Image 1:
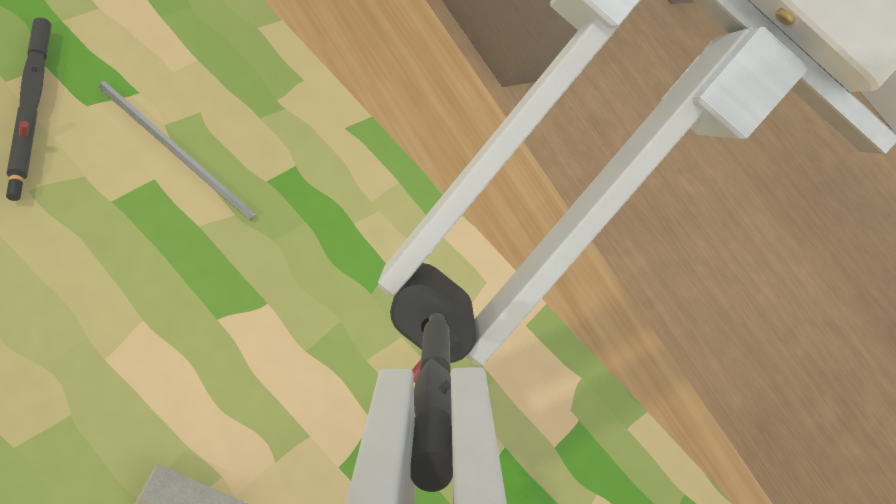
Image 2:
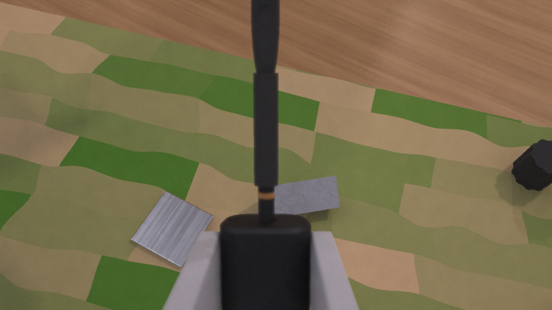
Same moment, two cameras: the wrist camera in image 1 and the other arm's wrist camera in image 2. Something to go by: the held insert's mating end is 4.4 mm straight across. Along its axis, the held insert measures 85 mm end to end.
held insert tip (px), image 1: (437, 320)
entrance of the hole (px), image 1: (430, 326)
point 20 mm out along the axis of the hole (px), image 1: (428, 350)
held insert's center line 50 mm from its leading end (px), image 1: (434, 388)
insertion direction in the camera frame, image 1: [0.00, -0.18, 0.98]
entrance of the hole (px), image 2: (267, 219)
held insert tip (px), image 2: (266, 219)
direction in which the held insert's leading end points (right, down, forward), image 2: [0.00, 0.98, 0.18]
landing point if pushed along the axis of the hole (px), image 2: (266, 222)
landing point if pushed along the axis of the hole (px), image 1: (437, 319)
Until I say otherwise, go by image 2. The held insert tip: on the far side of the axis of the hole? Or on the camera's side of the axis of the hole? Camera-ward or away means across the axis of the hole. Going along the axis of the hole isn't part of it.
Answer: camera's side
